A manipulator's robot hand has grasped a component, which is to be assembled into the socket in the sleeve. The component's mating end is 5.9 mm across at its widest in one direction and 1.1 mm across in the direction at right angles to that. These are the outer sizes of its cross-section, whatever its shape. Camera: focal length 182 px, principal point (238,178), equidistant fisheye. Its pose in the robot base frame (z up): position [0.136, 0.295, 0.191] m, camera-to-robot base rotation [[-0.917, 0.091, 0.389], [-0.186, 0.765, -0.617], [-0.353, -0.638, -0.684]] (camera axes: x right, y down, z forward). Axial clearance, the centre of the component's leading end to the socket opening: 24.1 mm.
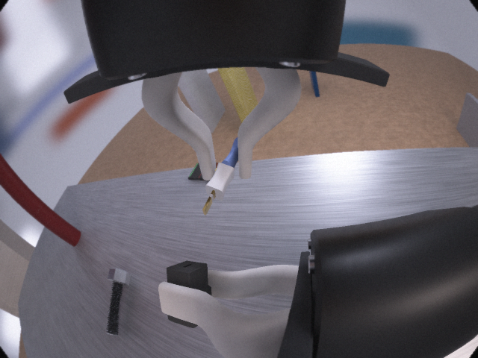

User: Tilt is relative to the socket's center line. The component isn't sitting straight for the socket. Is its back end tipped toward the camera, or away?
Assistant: Away
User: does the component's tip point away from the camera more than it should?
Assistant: no
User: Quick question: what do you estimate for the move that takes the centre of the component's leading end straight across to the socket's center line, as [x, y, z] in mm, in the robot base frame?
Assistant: [8.4, 0.6, 1.1]
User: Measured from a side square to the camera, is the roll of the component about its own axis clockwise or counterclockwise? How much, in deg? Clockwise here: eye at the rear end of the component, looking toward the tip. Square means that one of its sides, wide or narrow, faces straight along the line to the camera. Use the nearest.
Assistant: Unclear from this view: somewhere between 34° clockwise and 0°. I'd look again from closer, or from another side.
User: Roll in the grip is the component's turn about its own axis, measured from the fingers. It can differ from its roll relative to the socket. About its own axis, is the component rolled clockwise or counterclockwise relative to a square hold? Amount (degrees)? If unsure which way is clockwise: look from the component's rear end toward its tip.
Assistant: Unclear from this view: somewhere between 25° clockwise and 9° counterclockwise. A closer look or another angle would help.
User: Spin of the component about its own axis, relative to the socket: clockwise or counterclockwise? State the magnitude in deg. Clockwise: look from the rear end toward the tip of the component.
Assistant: Unclear from this view: probably between 6° clockwise and 28° counterclockwise. A closer look or another angle would help.
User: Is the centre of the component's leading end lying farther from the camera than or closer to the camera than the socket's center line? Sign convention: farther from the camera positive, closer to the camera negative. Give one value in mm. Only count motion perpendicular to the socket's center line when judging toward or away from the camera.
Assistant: -4
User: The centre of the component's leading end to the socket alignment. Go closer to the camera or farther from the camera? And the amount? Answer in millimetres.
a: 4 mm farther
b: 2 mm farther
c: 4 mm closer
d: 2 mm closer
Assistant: a
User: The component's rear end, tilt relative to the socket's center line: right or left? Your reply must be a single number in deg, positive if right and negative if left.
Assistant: +26
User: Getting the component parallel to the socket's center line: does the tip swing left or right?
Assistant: right
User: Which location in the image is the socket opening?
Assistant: (187,265)
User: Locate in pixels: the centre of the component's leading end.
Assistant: (204,212)
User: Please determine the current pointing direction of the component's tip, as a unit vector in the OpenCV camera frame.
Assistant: [-0.37, 0.78, -0.51]
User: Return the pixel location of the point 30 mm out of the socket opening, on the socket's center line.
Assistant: (187,198)
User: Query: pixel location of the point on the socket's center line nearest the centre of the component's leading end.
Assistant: (187,212)
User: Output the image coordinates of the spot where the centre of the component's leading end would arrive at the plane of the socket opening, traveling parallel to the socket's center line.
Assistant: (204,268)
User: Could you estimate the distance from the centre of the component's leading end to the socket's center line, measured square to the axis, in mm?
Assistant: 8 mm
